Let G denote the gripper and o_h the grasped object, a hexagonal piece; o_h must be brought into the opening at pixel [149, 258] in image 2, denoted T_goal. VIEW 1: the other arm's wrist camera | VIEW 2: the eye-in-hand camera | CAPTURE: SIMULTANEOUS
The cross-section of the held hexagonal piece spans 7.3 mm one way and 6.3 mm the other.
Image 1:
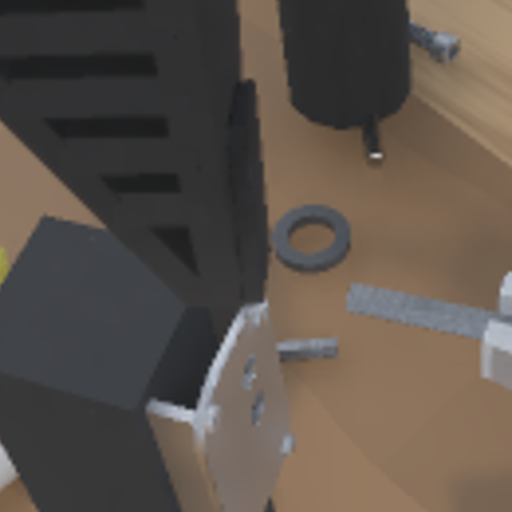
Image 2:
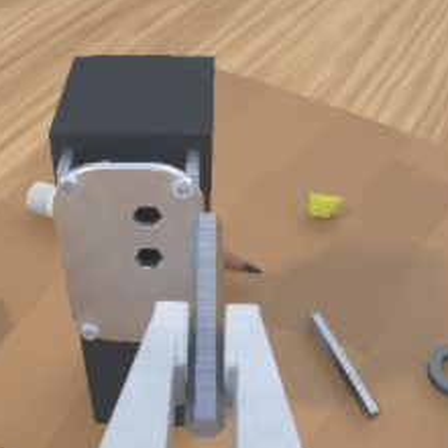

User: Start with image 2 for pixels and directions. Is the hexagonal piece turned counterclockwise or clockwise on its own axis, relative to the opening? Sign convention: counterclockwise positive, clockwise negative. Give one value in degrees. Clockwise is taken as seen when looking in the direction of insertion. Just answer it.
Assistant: 0

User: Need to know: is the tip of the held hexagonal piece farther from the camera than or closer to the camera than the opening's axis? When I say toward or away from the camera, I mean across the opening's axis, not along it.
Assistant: closer

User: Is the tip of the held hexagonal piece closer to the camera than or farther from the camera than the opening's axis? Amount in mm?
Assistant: closer, 31.9 mm

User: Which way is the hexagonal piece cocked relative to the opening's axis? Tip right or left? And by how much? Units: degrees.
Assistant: left, 1°
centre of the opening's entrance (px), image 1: x=257, y=407
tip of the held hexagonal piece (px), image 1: x=350, y=297
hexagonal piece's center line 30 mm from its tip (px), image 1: x=481, y=324
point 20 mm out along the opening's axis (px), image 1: x=337, y=428
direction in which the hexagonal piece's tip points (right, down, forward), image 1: [-0.96, -0.20, 0.21]
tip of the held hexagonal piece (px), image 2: x=207, y=222
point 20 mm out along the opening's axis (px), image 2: x=143, y=311
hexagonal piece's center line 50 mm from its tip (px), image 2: x=205, y=399
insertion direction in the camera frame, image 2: [0.04, -0.79, 0.61]
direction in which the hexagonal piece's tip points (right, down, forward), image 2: [0.03, -0.78, 0.63]
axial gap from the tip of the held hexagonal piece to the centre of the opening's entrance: 20.1 mm
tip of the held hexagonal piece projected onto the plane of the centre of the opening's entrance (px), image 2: x=208, y=170
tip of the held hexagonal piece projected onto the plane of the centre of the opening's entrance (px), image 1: x=266, y=276
